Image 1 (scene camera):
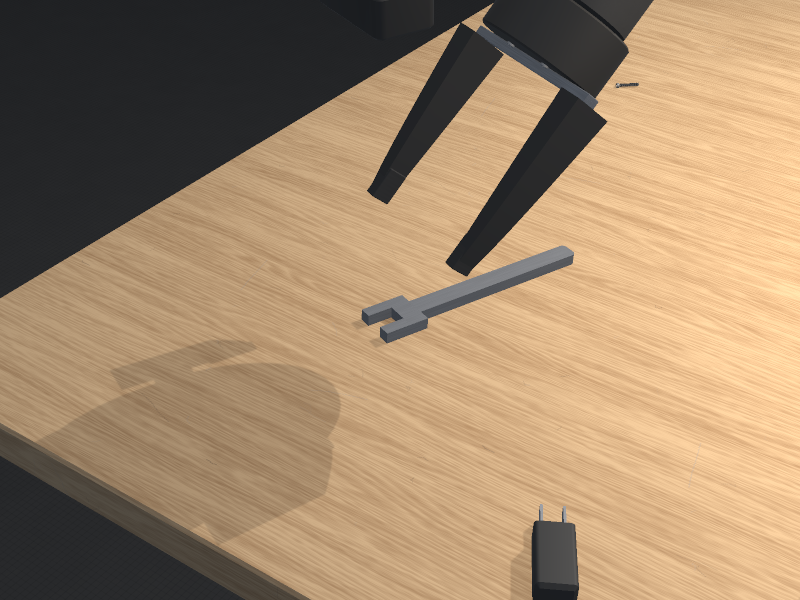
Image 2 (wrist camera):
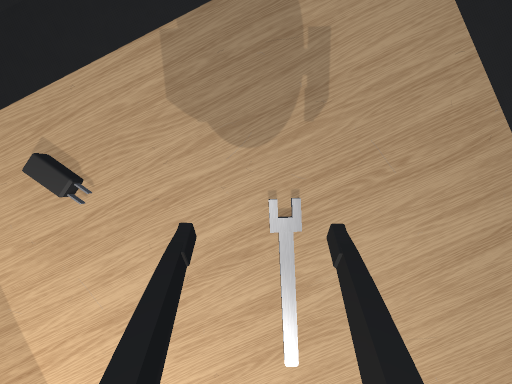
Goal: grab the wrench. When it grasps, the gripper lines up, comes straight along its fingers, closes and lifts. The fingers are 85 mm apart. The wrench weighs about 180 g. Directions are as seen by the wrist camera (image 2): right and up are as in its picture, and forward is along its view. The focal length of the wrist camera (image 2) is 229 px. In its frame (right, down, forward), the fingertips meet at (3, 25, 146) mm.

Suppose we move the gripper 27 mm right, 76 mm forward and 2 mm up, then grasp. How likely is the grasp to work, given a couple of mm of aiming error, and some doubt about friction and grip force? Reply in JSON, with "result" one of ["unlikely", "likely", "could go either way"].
{"result": "likely"}

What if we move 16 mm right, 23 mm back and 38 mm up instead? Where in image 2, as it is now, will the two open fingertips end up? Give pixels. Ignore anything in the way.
(214, 167) and (372, 167)

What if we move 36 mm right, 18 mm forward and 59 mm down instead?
(251, 306) and (370, 308)

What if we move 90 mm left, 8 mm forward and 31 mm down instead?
(65, 274) and (189, 275)

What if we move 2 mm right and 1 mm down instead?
(197, 231) and (330, 232)

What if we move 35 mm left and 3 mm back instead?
(138, 230) and (273, 231)

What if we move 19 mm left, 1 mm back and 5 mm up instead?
(164, 222) and (298, 222)

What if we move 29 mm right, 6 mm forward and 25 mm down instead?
(240, 265) and (368, 267)

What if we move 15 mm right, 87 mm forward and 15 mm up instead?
(231, 200) and (315, 201)
